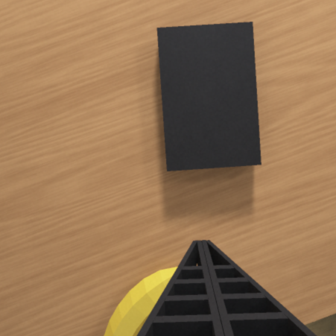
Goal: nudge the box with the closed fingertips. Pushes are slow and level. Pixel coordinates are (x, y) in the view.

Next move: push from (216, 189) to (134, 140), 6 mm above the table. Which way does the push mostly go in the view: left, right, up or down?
left

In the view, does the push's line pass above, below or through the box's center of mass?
Below it

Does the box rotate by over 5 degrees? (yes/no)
yes
